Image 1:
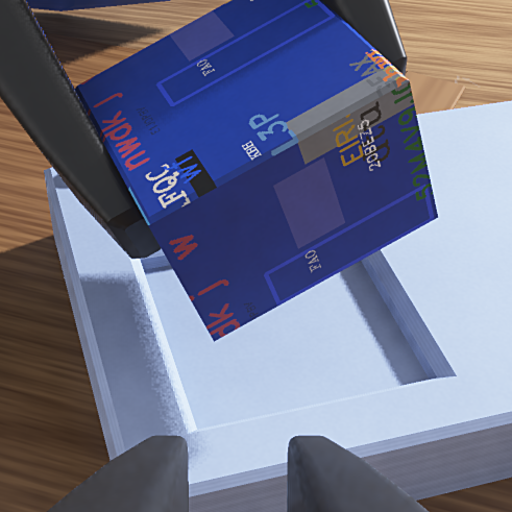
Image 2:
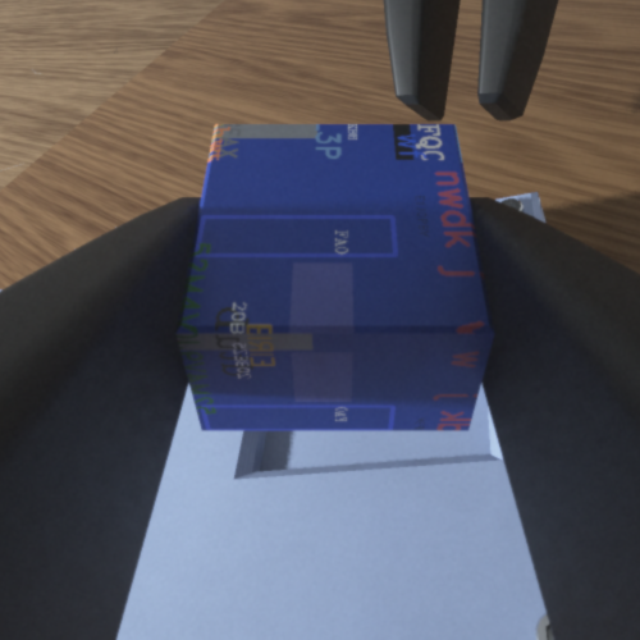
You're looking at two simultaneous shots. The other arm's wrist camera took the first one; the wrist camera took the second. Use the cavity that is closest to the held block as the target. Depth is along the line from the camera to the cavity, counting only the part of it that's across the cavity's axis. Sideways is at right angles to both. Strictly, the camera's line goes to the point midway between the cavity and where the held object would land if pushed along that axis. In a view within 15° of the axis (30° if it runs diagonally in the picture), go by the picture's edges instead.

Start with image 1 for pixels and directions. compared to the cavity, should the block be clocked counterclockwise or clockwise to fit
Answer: clockwise

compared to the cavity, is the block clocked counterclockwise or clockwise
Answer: counterclockwise

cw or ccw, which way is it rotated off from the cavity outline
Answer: ccw

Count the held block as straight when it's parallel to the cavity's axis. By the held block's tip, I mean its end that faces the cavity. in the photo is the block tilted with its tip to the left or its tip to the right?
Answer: right

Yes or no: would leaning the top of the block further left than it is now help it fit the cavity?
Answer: no

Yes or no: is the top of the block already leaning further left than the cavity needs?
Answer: yes

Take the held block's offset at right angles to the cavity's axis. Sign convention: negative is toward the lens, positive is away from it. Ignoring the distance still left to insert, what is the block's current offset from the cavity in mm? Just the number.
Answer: 4.9

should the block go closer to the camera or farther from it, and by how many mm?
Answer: closer to the camera, 4.9 mm

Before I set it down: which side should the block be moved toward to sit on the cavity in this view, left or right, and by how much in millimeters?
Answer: Right, 2.1 millimeters

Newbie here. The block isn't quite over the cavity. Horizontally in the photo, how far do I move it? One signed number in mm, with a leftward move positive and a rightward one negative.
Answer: -2.1 mm

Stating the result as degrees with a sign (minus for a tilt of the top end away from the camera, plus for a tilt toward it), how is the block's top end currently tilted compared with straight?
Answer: +7°

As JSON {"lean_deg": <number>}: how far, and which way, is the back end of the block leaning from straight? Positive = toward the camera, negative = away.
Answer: {"lean_deg": 7}

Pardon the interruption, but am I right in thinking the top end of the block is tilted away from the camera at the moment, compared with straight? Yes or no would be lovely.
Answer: No
